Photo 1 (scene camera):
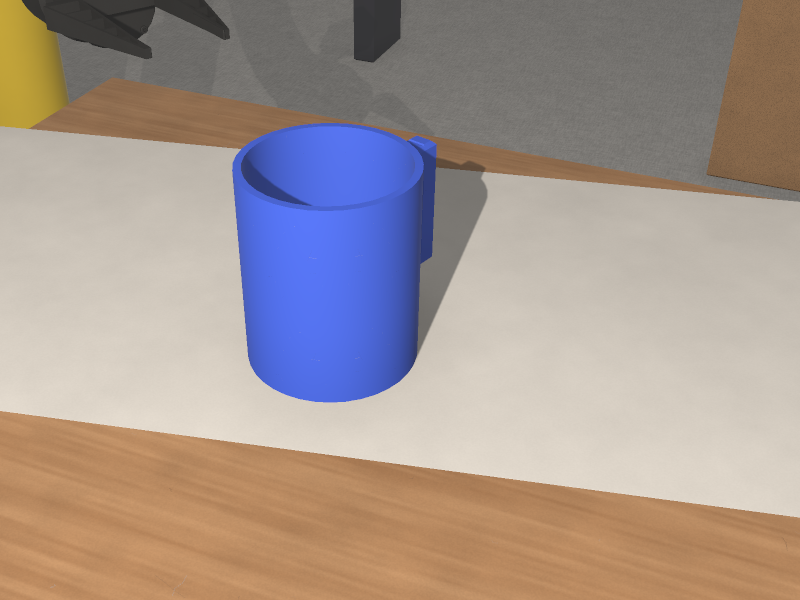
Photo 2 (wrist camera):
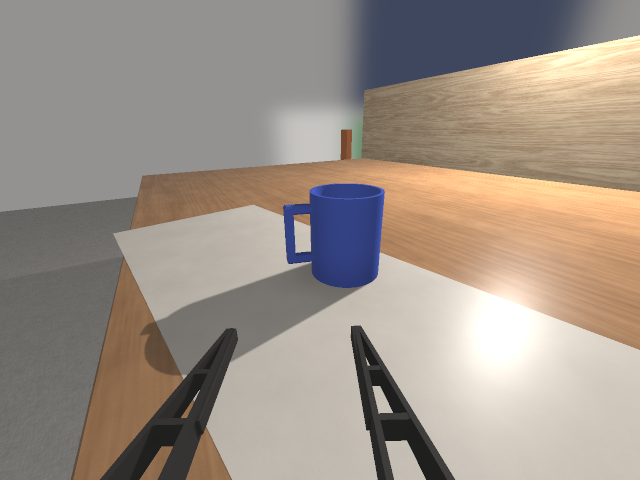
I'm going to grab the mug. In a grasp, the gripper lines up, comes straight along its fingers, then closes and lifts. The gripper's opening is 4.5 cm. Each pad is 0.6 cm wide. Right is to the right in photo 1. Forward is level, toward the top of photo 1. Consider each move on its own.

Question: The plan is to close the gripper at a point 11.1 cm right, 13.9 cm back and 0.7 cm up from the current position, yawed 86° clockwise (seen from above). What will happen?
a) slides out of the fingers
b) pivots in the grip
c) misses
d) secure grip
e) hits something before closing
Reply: a

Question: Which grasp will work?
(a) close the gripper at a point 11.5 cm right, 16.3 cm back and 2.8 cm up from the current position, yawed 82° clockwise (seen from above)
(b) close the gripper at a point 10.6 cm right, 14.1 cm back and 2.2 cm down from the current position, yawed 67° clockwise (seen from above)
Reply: (b)

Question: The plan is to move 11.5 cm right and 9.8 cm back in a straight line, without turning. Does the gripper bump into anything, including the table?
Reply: No
